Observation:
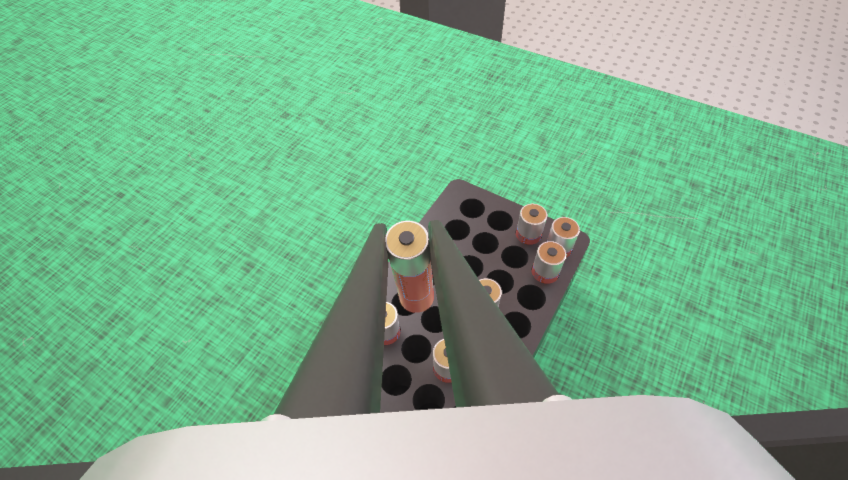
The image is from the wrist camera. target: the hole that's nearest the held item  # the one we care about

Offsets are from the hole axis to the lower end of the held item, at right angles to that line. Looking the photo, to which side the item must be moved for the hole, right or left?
Left
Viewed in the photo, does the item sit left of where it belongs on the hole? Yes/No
No
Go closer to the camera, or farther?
Closer.
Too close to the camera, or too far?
Too far.
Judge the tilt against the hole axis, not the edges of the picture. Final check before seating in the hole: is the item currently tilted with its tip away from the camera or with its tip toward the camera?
It is tilted with its tip 6.1° away from the camera.
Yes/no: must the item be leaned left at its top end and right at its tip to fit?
no
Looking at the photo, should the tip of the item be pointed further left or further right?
It should be pointed further left.
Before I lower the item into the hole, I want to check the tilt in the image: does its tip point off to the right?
Yes
